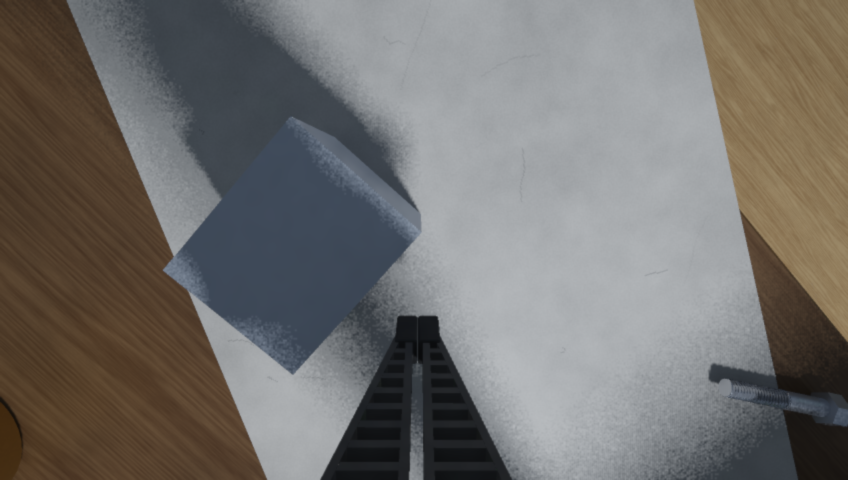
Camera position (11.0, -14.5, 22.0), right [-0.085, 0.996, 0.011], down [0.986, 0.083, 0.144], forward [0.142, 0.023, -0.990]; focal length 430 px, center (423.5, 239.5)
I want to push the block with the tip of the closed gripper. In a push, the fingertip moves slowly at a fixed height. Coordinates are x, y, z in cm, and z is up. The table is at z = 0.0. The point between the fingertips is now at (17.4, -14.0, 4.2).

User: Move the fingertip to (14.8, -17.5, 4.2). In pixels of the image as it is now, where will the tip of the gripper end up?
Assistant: (340, 261)

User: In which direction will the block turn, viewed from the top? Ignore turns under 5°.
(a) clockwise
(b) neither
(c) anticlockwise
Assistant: b

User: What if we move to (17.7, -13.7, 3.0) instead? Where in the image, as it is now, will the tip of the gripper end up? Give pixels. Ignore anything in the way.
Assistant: (422, 325)
